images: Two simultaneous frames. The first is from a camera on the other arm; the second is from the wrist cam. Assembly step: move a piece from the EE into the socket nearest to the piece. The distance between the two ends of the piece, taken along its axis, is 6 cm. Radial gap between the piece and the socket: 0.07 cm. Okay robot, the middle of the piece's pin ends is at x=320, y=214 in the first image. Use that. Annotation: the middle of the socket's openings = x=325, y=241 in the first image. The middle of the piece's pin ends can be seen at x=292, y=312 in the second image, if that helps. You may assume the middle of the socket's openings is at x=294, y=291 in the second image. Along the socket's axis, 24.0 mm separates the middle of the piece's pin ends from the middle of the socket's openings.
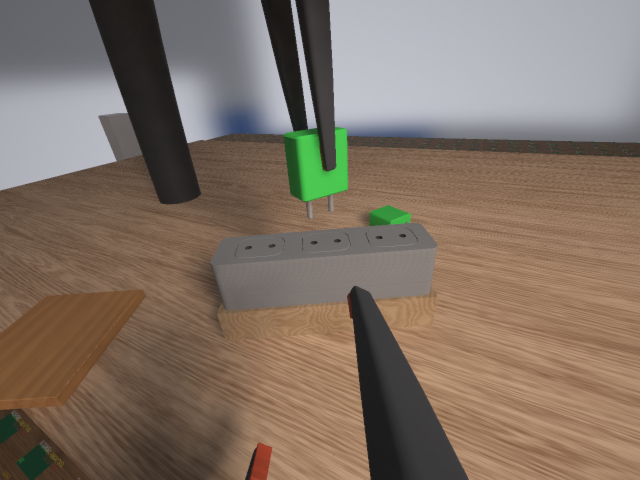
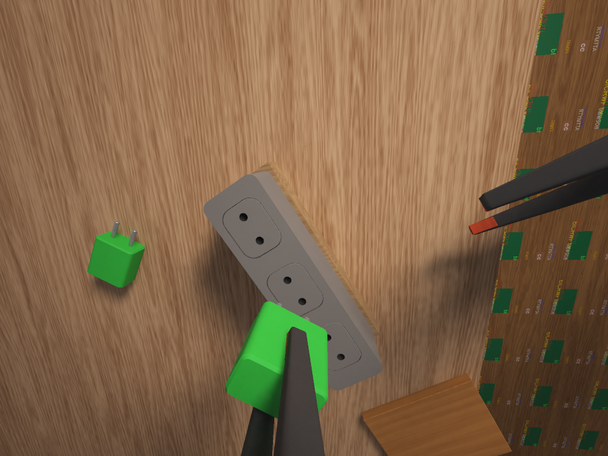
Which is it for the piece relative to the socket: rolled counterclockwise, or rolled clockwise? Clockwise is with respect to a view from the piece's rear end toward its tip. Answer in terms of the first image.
Counterclockwise
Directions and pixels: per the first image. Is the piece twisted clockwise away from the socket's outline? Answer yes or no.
No
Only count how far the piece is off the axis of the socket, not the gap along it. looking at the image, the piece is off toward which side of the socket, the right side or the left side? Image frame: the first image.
the left side
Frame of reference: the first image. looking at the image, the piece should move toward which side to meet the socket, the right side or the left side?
the right side
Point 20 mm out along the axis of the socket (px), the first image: x=324, y=219
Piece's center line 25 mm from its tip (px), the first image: x=318, y=182
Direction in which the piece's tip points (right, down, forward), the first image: [0.07, 0.86, 0.50]
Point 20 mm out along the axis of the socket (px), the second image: x=291, y=306
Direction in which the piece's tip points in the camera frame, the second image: [0.11, -0.27, 0.96]
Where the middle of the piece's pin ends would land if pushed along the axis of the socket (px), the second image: x=296, y=293
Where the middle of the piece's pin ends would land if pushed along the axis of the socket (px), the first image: x=322, y=241
